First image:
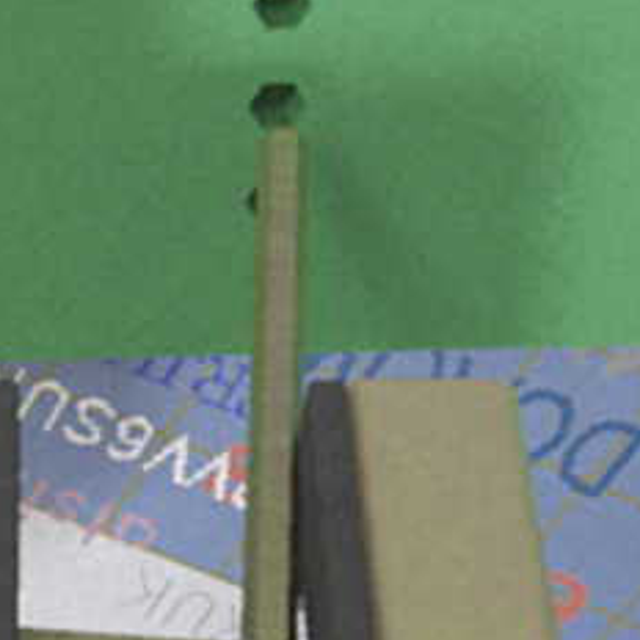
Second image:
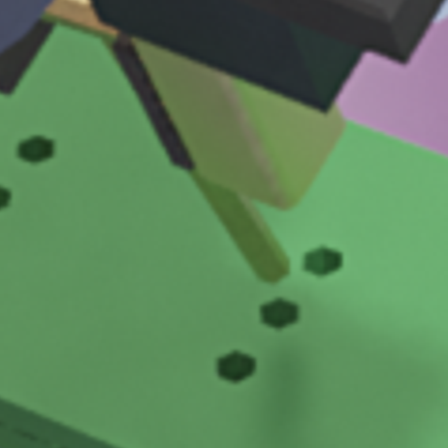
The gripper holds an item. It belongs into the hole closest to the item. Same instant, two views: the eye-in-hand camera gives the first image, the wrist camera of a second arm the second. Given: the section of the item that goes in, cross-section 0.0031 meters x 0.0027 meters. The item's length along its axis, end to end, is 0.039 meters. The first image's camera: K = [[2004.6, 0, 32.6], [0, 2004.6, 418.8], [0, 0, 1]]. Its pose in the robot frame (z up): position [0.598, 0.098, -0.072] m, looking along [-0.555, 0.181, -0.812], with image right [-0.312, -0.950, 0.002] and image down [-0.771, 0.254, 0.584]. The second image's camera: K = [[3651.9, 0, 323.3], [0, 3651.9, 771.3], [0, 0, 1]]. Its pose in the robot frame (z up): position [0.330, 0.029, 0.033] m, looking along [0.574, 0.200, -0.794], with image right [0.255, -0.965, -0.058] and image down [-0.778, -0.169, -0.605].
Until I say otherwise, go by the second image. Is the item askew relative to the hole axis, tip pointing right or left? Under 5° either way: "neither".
Right
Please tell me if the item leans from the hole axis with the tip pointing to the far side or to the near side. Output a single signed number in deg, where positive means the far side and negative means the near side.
12
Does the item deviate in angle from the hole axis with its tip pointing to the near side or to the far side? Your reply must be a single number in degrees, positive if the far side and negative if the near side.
12
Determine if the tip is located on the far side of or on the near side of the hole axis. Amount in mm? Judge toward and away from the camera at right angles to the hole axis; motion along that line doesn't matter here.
0 mm
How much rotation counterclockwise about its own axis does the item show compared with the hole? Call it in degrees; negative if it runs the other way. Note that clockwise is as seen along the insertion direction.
-2
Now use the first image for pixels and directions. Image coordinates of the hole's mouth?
(277, 106)
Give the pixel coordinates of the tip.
(283, 141)
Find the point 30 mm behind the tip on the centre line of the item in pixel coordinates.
(271, 552)
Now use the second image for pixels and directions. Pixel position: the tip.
(274, 270)
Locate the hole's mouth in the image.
(279, 313)
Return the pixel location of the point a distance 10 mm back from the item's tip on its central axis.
(234, 208)
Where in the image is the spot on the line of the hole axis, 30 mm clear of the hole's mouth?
(253, 42)
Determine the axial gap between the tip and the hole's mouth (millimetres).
5 mm
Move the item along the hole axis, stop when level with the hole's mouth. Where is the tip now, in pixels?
(278, 312)
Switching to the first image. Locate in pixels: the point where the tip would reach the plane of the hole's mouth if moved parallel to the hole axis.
(275, 104)
